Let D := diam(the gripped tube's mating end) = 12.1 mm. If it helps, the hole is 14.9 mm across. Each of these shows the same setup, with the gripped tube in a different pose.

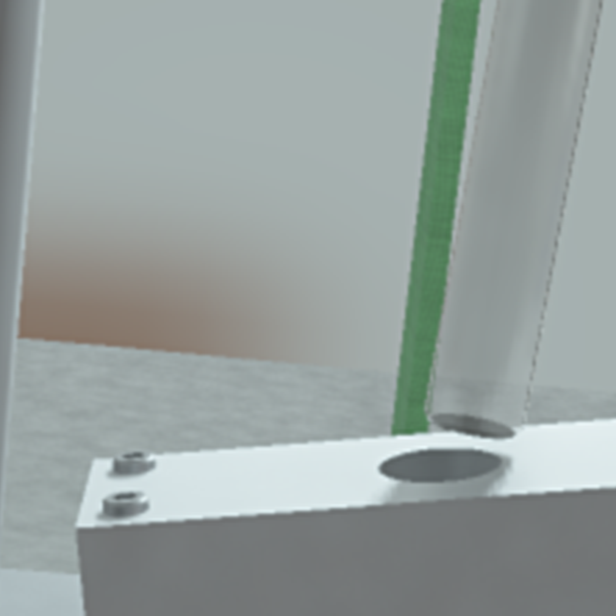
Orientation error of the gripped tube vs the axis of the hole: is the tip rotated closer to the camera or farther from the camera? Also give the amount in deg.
2° closer

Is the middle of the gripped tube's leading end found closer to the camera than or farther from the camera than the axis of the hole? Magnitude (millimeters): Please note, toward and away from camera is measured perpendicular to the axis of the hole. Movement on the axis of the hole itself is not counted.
3 mm farther

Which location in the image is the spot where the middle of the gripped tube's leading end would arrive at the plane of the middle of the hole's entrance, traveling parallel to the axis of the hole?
(474, 454)

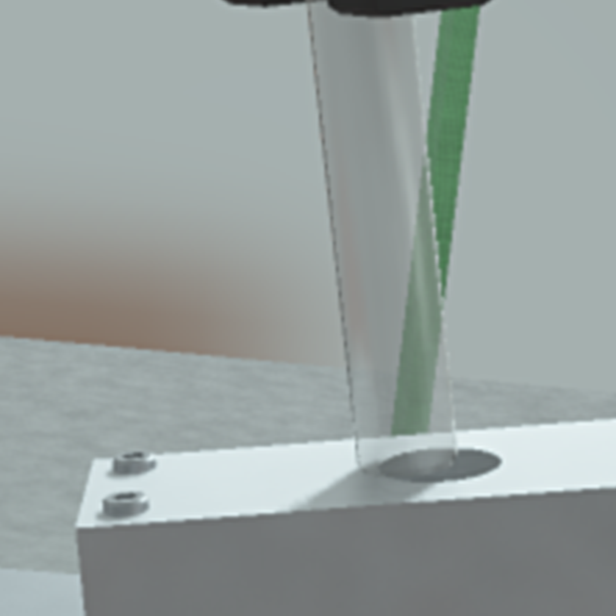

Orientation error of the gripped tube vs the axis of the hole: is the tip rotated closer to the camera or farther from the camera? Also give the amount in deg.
1° closer

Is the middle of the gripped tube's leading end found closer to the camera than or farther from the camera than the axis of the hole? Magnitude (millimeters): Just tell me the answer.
1 mm closer

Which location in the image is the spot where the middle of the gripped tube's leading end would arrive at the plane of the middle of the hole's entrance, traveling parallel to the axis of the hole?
(407, 468)

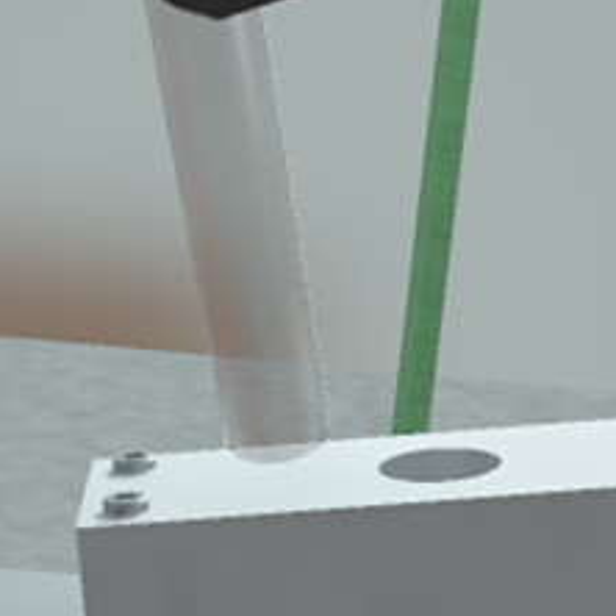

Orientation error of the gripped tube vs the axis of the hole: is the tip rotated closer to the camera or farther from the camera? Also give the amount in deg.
11° farther

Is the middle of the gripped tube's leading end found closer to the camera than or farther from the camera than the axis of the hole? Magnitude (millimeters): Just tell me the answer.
11 mm closer

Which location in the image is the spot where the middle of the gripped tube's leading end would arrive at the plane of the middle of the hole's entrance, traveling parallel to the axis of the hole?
(284, 503)

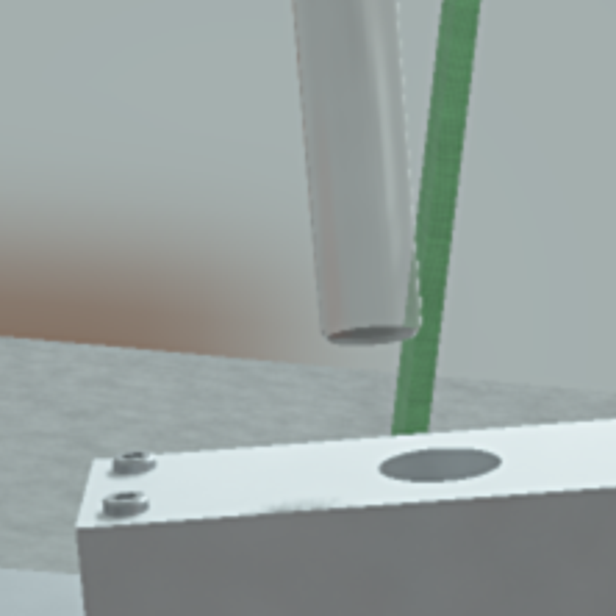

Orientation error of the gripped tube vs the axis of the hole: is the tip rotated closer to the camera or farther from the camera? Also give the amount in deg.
1° closer

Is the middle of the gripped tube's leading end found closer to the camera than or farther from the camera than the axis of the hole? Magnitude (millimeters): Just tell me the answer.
2 mm farther

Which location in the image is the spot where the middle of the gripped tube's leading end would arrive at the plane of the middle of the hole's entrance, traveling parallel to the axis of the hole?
(380, 464)

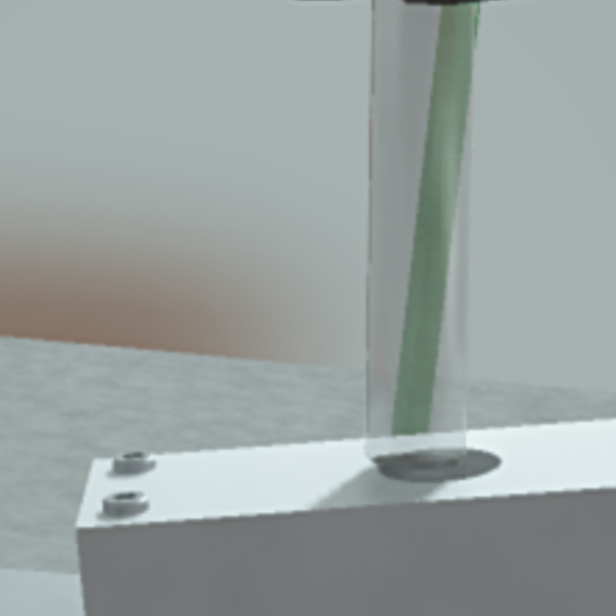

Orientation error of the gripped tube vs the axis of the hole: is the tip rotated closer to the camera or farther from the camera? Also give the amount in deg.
6° closer

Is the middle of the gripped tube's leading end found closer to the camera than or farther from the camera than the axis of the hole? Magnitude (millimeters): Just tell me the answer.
1 mm closer

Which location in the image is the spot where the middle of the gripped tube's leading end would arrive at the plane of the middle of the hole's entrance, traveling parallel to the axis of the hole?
(415, 468)

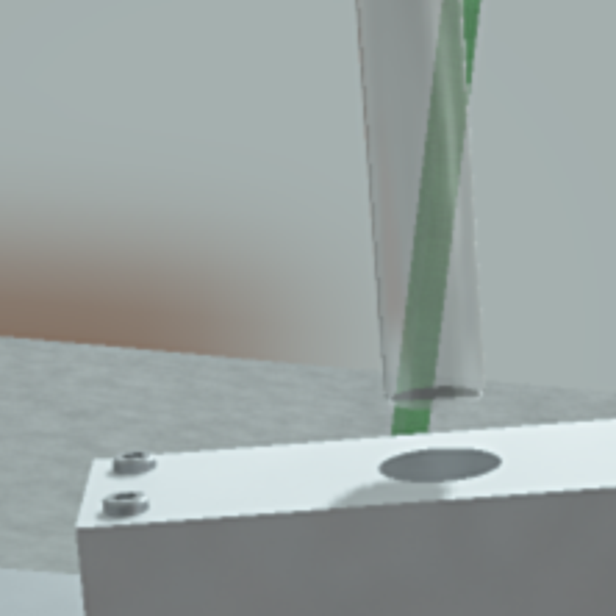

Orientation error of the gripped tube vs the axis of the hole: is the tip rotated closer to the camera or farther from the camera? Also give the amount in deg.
0°

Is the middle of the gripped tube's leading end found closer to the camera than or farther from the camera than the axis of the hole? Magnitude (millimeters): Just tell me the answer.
0 mm

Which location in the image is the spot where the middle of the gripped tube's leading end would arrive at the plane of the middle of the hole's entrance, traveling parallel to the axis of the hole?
(439, 464)

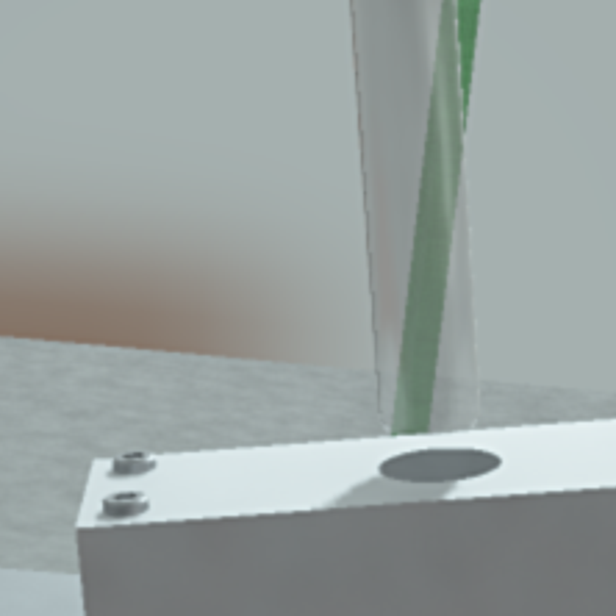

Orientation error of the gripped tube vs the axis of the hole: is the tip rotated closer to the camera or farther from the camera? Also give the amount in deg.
0°

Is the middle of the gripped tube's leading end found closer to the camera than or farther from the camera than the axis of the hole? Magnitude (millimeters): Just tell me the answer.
1 mm closer

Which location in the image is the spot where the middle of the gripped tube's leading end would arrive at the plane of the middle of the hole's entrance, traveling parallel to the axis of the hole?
(433, 466)
